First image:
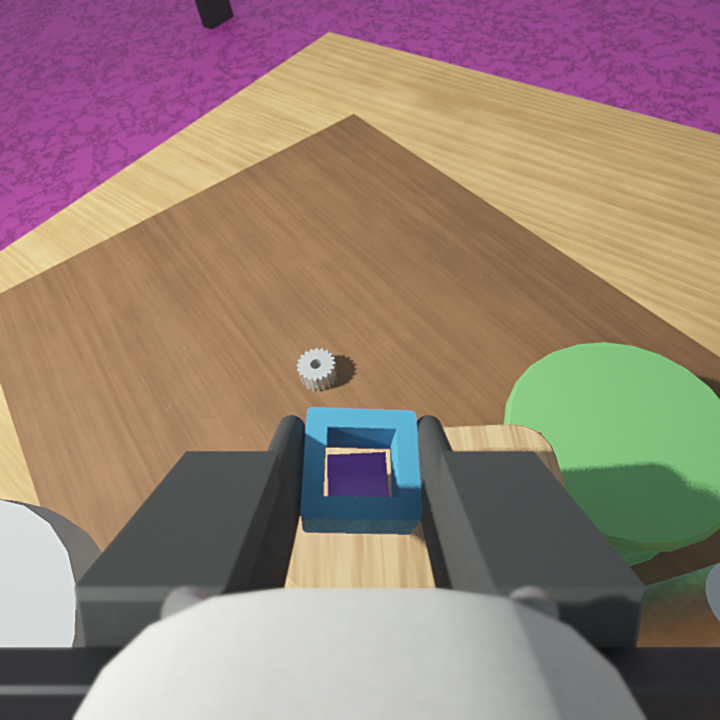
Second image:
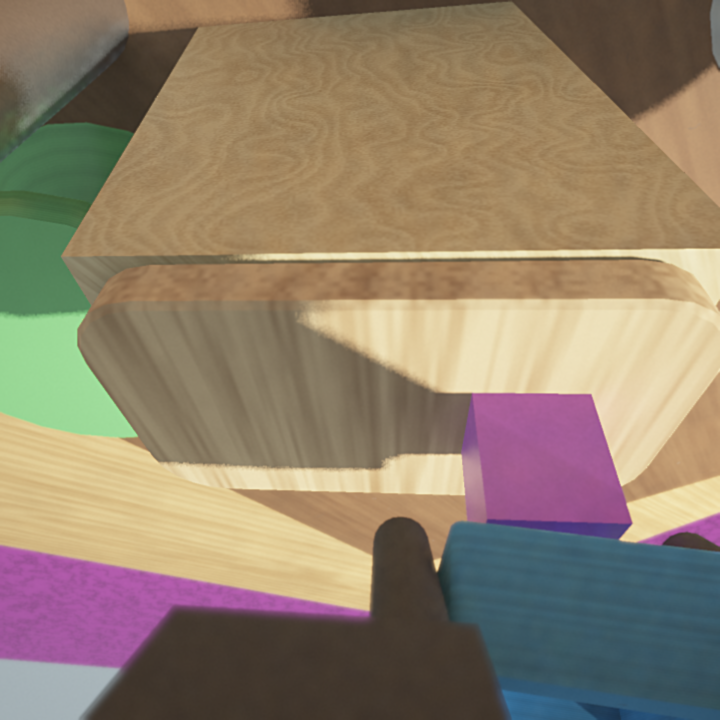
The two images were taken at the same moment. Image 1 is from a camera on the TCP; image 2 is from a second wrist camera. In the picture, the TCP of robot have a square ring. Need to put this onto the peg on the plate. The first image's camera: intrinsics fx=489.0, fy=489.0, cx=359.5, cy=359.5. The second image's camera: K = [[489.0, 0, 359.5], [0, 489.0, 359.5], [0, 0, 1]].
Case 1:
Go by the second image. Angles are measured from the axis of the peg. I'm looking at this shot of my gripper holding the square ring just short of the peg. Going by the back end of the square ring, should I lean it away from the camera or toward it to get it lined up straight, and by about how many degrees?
Away from the camera, 2°

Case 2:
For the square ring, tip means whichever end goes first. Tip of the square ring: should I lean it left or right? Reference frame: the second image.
Left.

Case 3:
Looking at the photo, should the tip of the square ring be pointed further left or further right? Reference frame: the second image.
It should be pointed further left.

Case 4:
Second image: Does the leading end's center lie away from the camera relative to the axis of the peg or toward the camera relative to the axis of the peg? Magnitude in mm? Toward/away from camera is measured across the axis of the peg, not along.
Toward, 1.2 mm

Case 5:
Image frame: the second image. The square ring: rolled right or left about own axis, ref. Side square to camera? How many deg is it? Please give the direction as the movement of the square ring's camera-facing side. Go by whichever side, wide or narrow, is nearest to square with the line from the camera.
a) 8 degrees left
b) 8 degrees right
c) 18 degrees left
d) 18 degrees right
d

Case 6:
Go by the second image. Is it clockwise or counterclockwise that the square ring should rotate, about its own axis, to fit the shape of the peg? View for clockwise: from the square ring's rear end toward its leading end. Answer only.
Counterclockwise

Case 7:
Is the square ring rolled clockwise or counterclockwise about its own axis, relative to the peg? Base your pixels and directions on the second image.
Clockwise
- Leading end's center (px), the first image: (358, 479)
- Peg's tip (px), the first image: (357, 481)
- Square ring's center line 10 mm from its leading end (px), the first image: (360, 465)
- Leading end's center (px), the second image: (552, 582)
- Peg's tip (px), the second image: (543, 548)
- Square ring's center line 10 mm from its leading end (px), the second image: (564, 679)
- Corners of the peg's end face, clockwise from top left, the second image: (487, 518), (633, 523), (591, 572), (471, 568)
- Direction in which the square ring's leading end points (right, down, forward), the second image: [0.13, -0.73, 0.67]
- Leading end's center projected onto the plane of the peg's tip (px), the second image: (545, 544)
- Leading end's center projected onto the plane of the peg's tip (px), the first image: (358, 485)
